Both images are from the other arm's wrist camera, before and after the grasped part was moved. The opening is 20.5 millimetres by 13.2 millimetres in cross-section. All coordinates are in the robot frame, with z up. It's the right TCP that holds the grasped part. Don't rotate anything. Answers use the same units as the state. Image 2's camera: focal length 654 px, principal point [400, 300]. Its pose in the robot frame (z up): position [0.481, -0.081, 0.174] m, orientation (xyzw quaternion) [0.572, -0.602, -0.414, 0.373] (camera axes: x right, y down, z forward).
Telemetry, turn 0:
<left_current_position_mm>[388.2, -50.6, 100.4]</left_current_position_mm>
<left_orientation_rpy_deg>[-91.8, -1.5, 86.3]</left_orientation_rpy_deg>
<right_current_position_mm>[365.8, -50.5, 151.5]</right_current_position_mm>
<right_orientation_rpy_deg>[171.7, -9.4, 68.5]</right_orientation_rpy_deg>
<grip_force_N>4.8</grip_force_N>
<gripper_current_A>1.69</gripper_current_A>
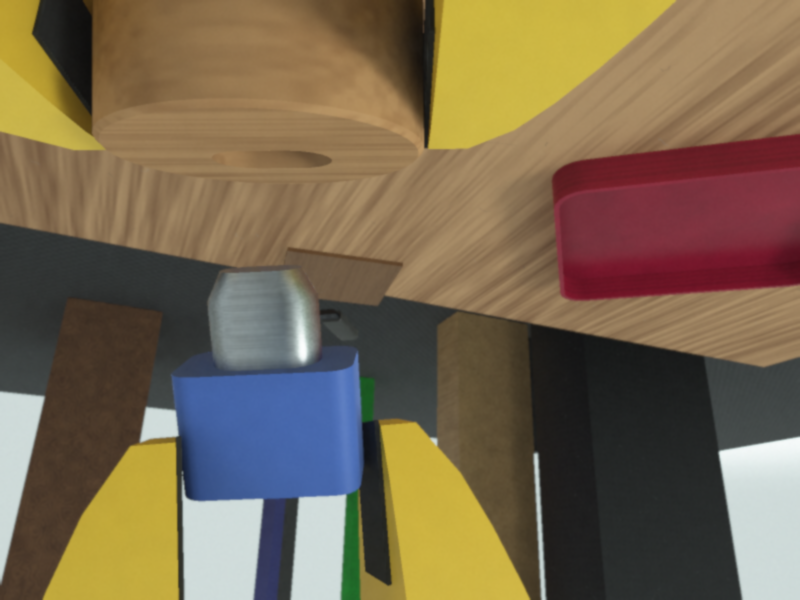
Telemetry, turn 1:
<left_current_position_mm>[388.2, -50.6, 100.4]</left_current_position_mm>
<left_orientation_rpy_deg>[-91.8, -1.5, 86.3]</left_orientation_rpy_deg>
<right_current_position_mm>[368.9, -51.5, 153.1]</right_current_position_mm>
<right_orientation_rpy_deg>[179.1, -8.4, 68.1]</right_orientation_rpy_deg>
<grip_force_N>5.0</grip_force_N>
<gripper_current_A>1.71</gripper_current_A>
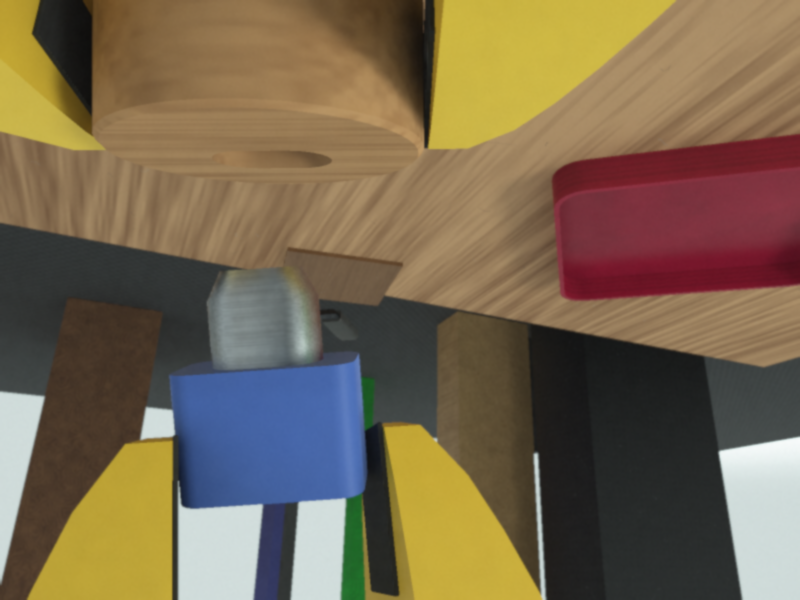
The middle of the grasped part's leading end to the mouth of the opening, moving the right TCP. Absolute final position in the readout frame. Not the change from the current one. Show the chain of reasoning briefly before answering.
Now at [368.9, -51.5, 153.1]
Move by [6.8, -2.0, -17.5]
x: 368.9 + 6.8 = 375.7
y: -51.5 - 2.0 = -53.5
z: 153.1 - 17.5 = 135.6
So: [375.7, -53.5, 135.6]
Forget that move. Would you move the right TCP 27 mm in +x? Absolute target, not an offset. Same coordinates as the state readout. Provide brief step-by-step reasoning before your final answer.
Now at [368.9, -51.5, 153.1]
Move by [27.0, 0.0, 0.0]
x: 368.9 + 27.0 = 395.9
y: -51.5 + 0.0 = -51.5
z: 153.1 + 0.0 = 153.1
So: [395.9, -51.5, 153.1]
